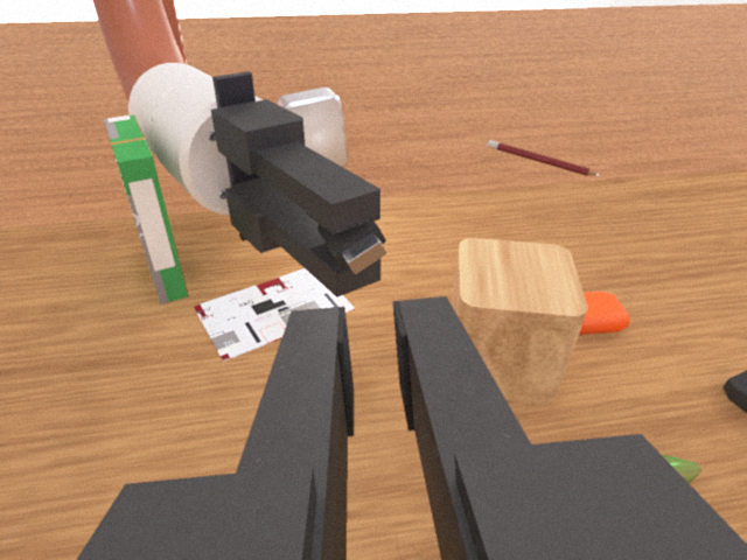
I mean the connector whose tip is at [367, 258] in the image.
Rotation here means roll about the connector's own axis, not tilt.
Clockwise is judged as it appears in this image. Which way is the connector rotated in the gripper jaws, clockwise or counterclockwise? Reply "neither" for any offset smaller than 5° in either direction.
Counterclockwise
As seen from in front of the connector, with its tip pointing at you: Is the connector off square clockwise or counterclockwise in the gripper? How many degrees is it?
25.9° counterclockwise
